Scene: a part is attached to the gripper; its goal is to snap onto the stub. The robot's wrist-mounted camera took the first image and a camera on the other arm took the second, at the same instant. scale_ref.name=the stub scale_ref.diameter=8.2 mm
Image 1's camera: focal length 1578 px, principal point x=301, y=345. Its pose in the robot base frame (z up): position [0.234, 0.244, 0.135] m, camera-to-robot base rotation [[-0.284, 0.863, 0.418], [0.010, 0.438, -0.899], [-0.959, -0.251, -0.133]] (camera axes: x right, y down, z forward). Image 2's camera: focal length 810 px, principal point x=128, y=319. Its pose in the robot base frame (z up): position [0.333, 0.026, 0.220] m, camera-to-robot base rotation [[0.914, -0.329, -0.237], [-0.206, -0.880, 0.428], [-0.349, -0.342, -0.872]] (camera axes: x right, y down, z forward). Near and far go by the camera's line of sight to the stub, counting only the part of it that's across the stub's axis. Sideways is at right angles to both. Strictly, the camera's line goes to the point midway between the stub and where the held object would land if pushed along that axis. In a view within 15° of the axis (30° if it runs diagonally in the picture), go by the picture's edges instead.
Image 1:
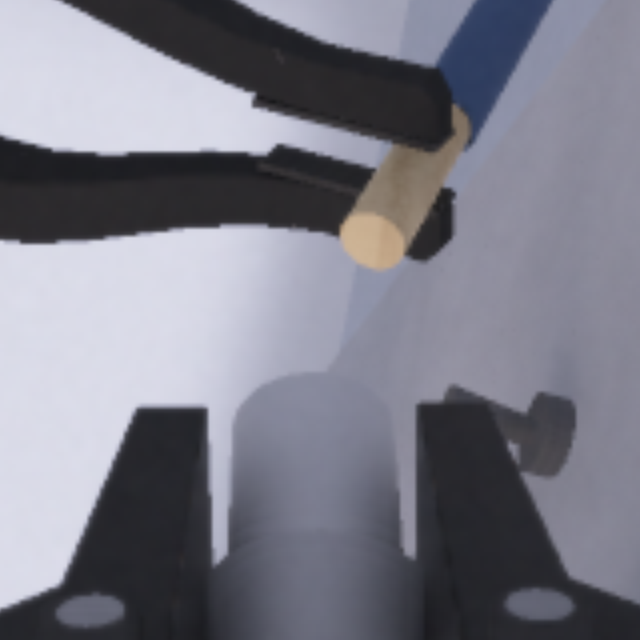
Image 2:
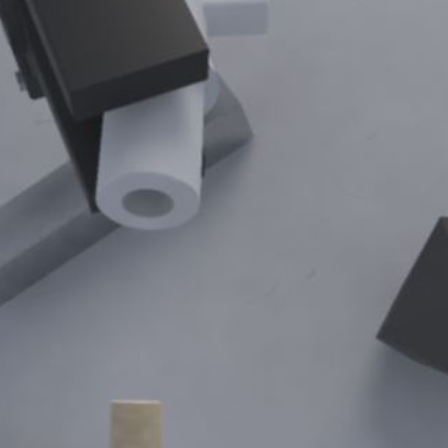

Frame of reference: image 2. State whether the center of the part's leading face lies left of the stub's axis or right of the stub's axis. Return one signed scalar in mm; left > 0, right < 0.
-1

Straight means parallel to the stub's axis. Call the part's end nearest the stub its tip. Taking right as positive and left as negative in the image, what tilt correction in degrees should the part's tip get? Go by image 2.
2°

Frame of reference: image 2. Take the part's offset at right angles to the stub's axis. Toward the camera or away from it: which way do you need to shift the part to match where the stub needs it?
Toward

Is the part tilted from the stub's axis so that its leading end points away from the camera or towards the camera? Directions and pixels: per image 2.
Towards

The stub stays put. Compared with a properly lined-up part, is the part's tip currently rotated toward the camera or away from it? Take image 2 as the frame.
The tip is rotated 22° toward the camera.
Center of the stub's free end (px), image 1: x=372, y=241
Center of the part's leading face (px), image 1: x=313, y=429
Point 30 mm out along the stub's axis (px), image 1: x=278, y=401
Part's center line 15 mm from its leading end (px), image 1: x=314, y=537
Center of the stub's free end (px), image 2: x=136, y=401
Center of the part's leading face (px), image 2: x=147, y=203
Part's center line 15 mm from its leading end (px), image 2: x=152, y=129
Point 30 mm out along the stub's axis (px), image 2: x=141, y=210
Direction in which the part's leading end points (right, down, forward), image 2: [-0.07, 0.91, -0.41]
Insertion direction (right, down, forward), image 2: [-0.03, 1.00, -0.05]
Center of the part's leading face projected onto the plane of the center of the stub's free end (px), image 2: x=143, y=400
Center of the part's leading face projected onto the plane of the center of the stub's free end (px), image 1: x=410, y=255
